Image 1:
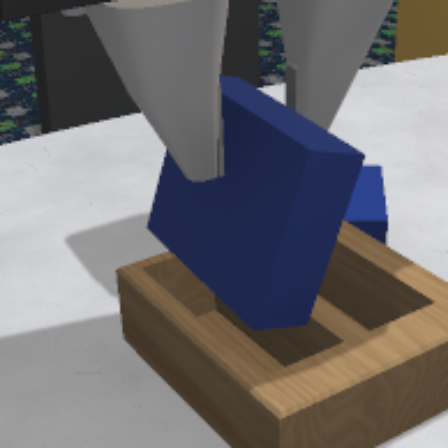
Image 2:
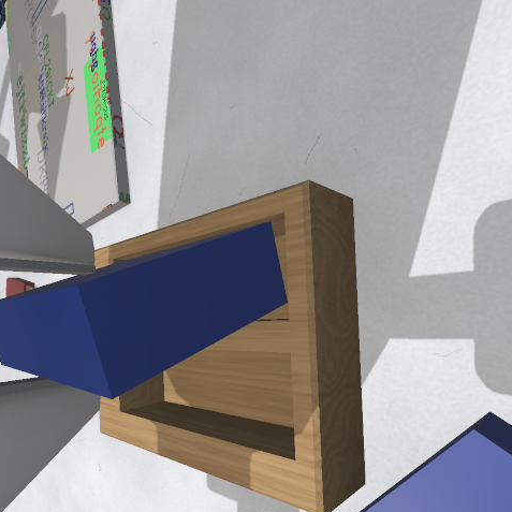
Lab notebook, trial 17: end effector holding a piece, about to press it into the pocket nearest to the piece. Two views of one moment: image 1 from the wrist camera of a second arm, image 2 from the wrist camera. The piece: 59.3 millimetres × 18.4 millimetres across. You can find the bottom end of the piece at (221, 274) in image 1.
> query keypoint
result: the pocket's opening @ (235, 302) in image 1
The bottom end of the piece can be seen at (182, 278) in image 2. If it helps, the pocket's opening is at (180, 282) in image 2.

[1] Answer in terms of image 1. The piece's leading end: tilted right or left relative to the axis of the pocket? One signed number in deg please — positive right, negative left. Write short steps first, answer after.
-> Leading end at (221, 274)
50 mm back along its center line: (270, 109)
If it were straight, that would be at (216, 108)
The difference has a component of 54.7 px right
At about 3.8 px/mm, that's 54.7 / 3.8 = 14.4 mm
Its back end leans asin(14.4 / 50) = 17° that way, so its leading end points left
Answer: -17
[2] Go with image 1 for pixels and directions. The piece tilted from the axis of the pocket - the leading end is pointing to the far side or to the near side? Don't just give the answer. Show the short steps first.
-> If it were straight, the piece would be seen about 60° from end-on
It's seen about 66° from end-on
Its back end leans 66 - 60 = 6° to the far side, so its leading end points to the near side
Answer: Near side
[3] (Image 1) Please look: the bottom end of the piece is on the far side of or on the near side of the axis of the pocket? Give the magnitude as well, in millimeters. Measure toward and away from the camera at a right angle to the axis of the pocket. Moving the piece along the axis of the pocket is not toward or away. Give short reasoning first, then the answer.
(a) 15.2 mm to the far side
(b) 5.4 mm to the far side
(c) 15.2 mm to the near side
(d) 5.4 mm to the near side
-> Image 1: leading end at (221, 274), pocket at (235, 302)
Image 2: leading end at (182, 278), pocket at (180, 282)
Let g be the gap along the axis, d the offset away from image 1's camera, and s the offset to the right in image 1
s ≈ -3.6 mm
In image 1 it looks 8.2 mm out along the axis: 0.85 g + 0.53 d = 8.2
In image 2 it looks -0.6 mm out along the axis: 0.66 g - 0.69 d + 0.29 s = -0.6
Solving: g = 6.3 mm, d = 5.4 mm
Answer: b
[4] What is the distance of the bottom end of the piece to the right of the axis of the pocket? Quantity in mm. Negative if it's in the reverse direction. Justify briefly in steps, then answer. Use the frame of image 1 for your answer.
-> Leading end at (221, 274), pocket at (235, 302)
Gap along the axis ≈ 6.3 mm
Pushed straight in, it lands at (222, 292)
Its miss has a component of 12.7 px left
Scale that way ≈ 3.48 px/mm
Offset = 12.7 / 3.48 = 3.6 mm
Answer: -3.6
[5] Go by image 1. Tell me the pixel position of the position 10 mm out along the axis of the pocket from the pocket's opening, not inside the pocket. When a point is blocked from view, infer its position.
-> (234, 271)
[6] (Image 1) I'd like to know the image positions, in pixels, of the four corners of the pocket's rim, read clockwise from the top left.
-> (140, 267), (212, 244), (344, 341), (264, 375)
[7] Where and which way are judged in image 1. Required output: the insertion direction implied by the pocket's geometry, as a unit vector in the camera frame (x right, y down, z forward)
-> [-0.02, 0.85, 0.53]
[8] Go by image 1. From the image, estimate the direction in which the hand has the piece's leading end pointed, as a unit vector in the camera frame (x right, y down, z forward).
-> [-0.30, 0.86, 0.40]
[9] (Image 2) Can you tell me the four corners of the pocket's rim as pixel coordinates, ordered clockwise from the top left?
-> (113, 258), (284, 212), (289, 320), (116, 325)
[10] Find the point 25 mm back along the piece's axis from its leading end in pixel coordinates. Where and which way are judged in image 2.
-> (115, 304)
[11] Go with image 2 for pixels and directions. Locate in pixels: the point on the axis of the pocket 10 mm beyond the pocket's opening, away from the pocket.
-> (157, 281)
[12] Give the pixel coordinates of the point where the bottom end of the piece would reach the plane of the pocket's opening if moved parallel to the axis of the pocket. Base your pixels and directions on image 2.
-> (196, 278)
